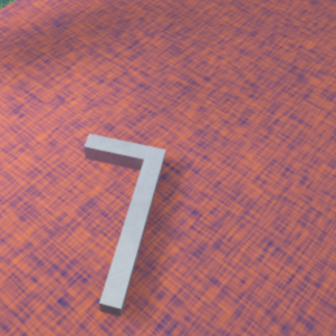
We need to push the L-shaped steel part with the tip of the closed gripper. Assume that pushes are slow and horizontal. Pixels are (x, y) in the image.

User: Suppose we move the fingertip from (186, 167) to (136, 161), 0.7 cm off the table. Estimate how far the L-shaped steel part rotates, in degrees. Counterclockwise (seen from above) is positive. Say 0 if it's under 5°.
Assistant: 18
